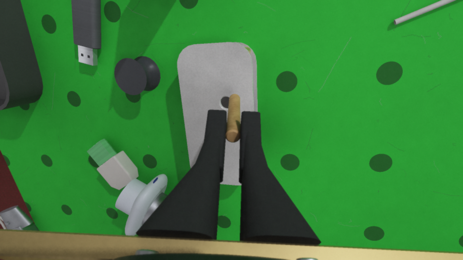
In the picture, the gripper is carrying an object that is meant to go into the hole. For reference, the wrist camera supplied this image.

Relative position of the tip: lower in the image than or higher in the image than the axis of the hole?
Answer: Higher
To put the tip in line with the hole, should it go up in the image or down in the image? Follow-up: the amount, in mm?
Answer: Down, 5.6 mm
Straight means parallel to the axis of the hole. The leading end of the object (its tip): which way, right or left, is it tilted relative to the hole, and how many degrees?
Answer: Left, 12°
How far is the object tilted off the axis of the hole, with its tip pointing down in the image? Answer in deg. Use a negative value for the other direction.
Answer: -9
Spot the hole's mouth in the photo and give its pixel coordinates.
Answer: [225, 103]
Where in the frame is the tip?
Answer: [234, 98]
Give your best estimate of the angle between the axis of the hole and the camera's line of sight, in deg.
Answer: 20°
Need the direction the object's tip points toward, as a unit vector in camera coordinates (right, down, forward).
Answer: [0.03, -0.48, 0.87]
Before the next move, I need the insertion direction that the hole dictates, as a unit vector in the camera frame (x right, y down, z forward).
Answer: [0.24, -0.34, 0.91]
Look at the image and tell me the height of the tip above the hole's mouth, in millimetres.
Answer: 11.6 mm
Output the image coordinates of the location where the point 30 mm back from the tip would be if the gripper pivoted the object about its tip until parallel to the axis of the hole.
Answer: [218, 114]
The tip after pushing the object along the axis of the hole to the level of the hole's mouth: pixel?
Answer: [239, 94]
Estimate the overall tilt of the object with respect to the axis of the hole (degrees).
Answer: 15°
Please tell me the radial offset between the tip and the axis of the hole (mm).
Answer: 9.7 mm
